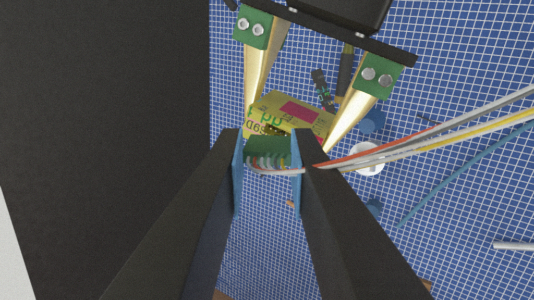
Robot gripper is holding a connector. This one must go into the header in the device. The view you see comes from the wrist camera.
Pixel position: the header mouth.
(282, 135)
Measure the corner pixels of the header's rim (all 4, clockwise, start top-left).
(266, 122), (302, 138), (298, 148), (262, 131)
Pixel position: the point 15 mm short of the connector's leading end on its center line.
(267, 152)
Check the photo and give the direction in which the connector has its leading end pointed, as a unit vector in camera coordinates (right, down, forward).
[0.14, -0.41, 0.90]
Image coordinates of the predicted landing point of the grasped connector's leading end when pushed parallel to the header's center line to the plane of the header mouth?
(278, 132)
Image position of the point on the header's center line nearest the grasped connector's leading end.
(275, 143)
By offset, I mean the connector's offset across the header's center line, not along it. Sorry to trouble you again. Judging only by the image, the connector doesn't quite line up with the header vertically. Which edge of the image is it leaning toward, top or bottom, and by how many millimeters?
Top, 1.5 mm
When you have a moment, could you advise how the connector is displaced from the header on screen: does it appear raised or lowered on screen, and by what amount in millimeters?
Raised, 1.5 mm
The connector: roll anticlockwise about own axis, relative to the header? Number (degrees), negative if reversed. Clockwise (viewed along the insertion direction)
18
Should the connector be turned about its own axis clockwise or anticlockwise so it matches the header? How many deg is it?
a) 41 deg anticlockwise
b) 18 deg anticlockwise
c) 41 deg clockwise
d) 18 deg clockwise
d
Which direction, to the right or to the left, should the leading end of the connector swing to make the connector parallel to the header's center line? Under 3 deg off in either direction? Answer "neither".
right
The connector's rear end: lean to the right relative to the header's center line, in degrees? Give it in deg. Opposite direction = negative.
13
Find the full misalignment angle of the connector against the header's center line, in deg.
13 deg
